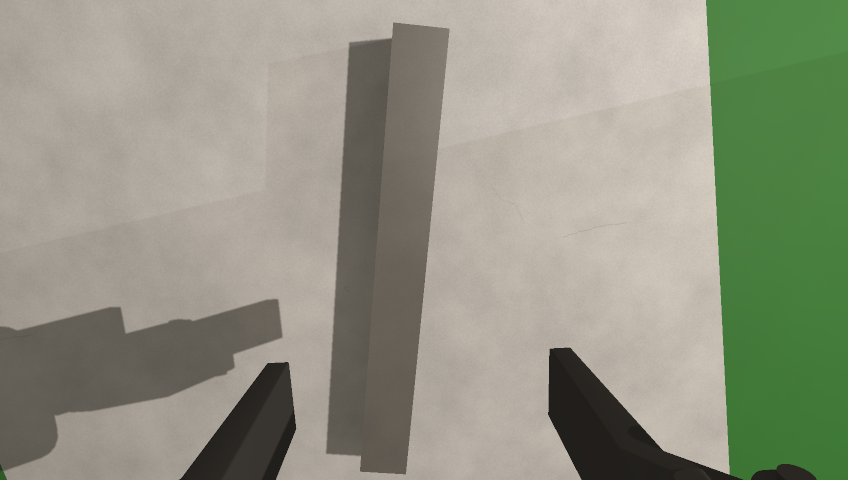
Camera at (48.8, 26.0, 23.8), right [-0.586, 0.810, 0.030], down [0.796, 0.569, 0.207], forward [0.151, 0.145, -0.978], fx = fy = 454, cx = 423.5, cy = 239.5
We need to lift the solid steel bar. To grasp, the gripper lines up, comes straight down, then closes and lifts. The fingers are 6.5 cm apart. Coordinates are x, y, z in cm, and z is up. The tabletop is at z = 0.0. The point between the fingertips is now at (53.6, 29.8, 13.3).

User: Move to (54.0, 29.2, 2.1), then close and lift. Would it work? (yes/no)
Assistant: yes

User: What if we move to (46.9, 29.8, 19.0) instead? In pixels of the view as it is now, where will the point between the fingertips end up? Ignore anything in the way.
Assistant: (797, 206)

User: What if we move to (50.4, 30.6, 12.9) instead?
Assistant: (520, 305)

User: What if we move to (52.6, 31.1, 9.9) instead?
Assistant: (469, 332)

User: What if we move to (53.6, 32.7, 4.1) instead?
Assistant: (469, 318)

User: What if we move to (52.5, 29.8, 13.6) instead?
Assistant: (448, 361)

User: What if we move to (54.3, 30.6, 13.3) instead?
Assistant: (434, 426)

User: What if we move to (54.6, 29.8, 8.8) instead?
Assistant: (401, 343)
